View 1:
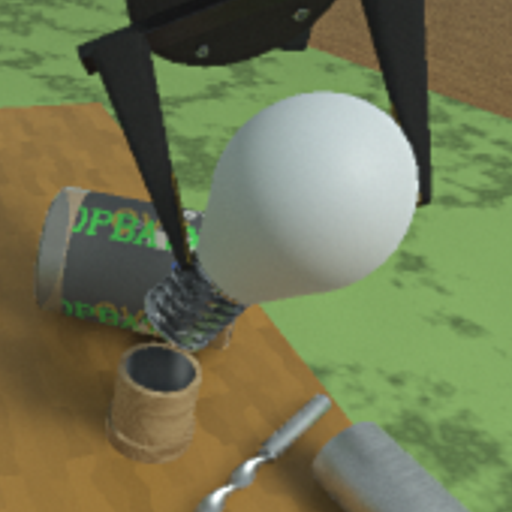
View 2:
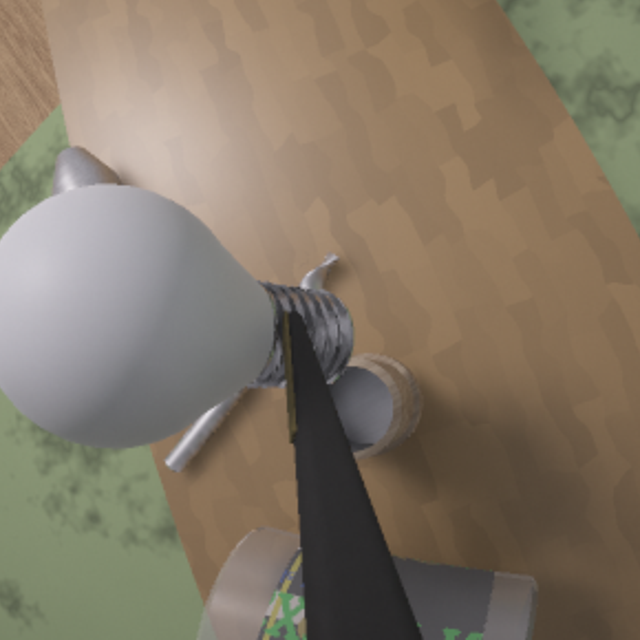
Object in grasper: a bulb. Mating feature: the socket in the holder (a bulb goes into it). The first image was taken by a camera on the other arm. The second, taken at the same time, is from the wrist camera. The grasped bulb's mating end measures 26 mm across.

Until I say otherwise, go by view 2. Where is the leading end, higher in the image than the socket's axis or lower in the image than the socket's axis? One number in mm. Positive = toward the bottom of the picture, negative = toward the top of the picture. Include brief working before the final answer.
Leading end at [321, 339], socket at [349, 409]
Gap along the axis ≈ 36.9 mm
Pushed straight in, it lands at [352, 345]
Its miss has a component of 63.7 px toward the top of the picture
Scale that way ≈ 3.2 px/mm
Offset = 63.7 / 3.2 = 19.9 mm
So: -19.9

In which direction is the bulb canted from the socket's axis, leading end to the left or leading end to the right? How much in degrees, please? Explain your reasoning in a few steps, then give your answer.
Leading end at [321, 339]
50 mm back along its center line: [146, 321]
If it were straight, that would be at [248, 325]
The difference has a component of 118.2 px to the left
At about 4.55 px/mm, that's 118.2 / 4.55 = 26.0 mm
Its tail end leans asin(26.0 / 50) = 31° that way, so its leading end points to the right
So: right, 31 deg

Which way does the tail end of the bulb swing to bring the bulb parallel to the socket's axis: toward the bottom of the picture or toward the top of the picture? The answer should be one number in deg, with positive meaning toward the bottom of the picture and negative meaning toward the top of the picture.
2

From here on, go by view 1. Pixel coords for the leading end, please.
[172, 323]

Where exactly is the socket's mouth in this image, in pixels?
[160, 368]

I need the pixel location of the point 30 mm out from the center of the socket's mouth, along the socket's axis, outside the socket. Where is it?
[172, 305]

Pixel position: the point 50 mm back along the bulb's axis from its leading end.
[286, 217]

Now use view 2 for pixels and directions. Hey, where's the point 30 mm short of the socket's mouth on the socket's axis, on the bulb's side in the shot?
[323, 415]

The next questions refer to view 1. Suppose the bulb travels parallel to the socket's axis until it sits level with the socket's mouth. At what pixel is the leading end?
[156, 403]
